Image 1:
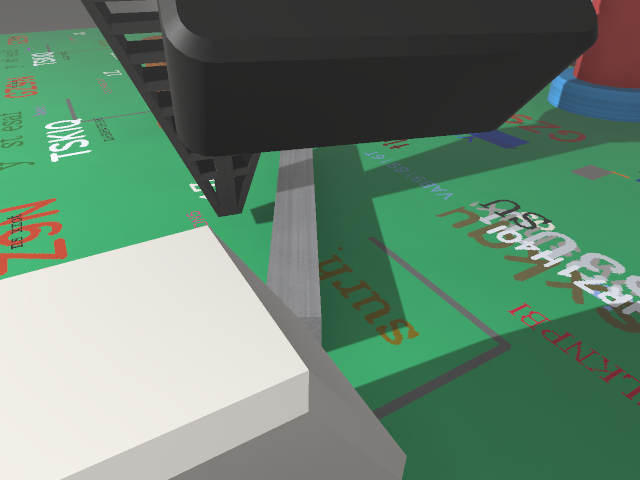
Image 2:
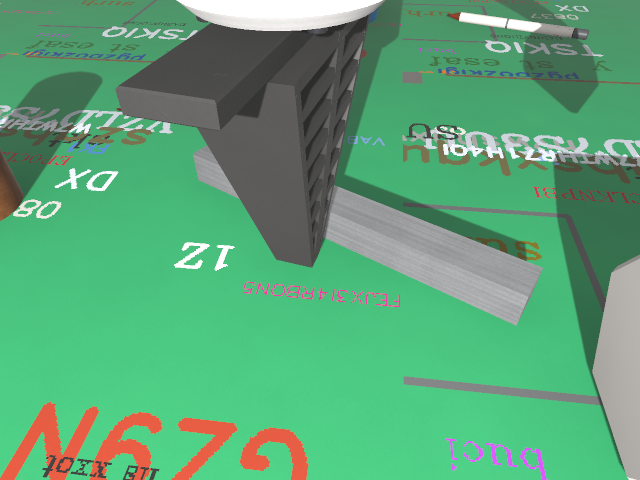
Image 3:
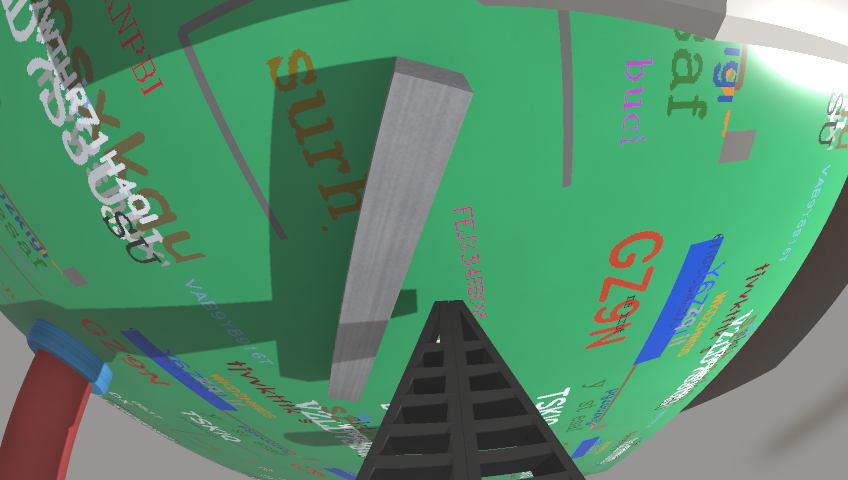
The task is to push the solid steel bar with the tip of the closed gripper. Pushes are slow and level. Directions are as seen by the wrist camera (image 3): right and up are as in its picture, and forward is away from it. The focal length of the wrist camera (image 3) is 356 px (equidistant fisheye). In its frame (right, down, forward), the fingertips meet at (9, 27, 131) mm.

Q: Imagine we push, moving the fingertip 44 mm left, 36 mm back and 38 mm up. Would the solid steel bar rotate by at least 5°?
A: Yes.

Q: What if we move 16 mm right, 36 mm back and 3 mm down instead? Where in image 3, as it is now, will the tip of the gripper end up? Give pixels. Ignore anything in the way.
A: (511, 346)

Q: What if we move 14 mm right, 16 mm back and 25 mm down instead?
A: (491, 389)

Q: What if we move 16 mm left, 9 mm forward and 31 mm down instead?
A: (406, 378)

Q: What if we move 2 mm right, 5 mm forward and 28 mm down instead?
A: (451, 376)
